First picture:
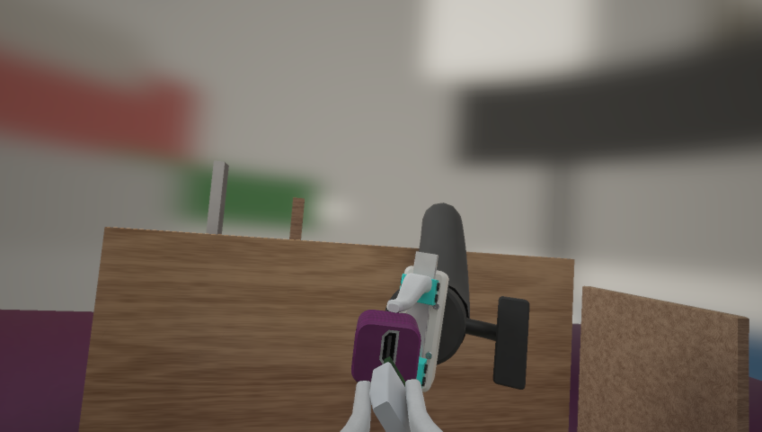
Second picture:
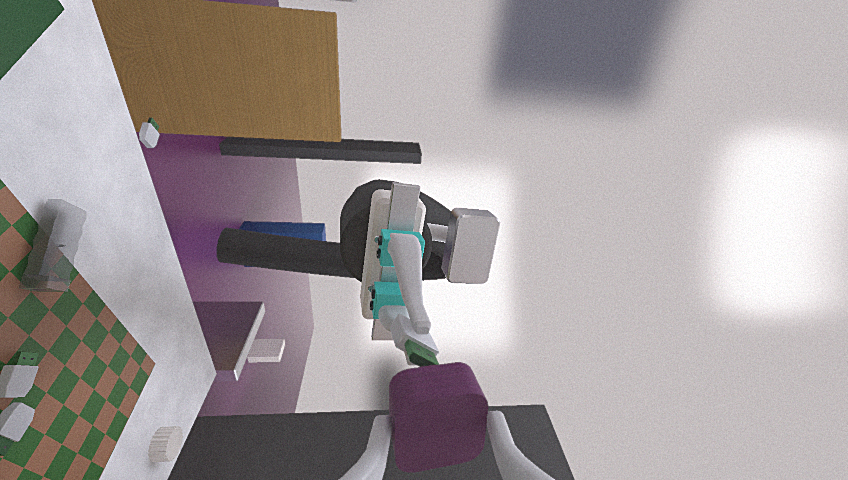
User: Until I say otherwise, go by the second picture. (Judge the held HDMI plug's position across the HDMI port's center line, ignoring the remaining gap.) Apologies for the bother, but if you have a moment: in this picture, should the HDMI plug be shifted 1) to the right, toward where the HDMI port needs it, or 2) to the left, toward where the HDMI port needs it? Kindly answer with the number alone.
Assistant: 1
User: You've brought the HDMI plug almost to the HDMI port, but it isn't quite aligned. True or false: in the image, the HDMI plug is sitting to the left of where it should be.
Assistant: True
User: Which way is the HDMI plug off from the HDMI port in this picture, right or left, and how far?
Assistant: Left, 2.5 mm
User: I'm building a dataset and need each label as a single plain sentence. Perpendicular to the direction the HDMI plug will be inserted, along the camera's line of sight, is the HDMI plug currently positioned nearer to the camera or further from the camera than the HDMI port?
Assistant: It is positioned nearer to the camera.
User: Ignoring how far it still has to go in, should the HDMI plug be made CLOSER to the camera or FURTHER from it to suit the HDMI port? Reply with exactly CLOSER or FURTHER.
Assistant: FURTHER
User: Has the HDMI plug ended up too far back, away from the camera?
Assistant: No
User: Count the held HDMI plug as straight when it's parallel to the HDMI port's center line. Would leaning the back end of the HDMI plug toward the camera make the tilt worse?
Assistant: No
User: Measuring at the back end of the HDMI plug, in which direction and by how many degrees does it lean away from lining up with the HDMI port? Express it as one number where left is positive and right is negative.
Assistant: +2.8°
